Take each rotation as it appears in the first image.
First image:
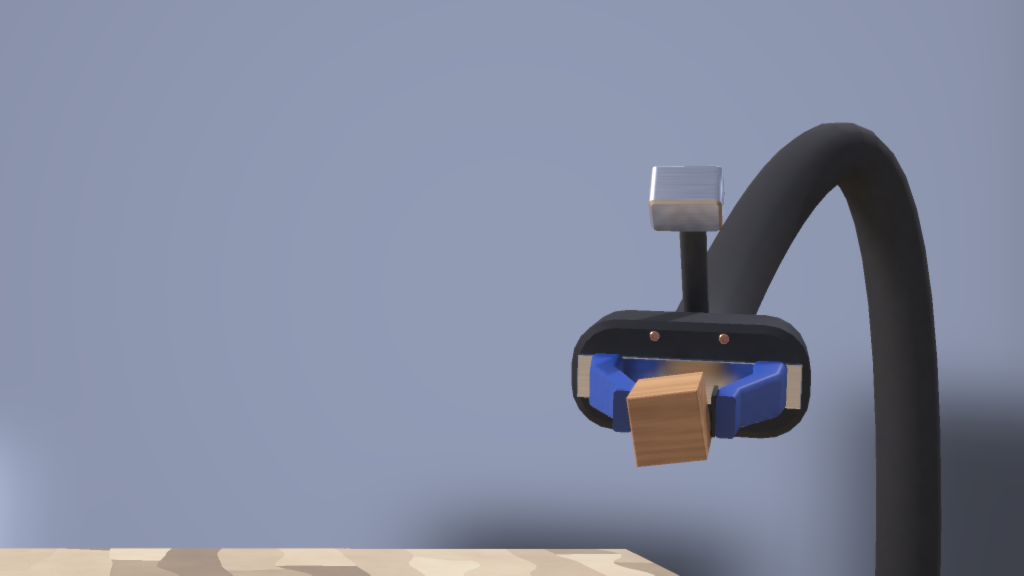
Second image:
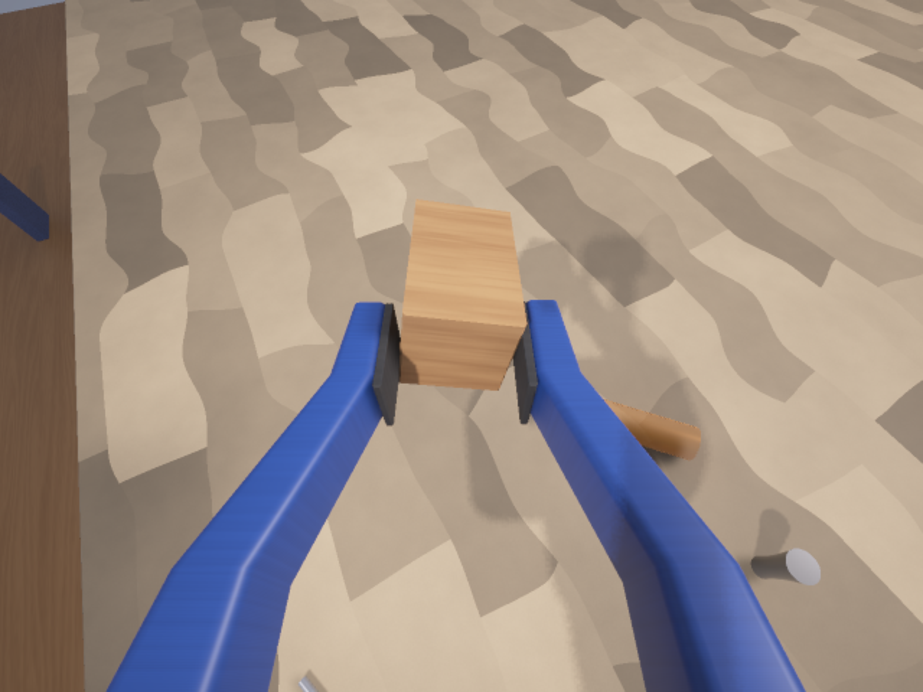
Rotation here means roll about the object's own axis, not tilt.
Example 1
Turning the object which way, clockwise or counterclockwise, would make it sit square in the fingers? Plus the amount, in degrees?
Clockwise, 9.7 degrees

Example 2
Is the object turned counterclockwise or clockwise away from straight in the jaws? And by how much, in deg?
Counterclockwise, 9.7 degrees
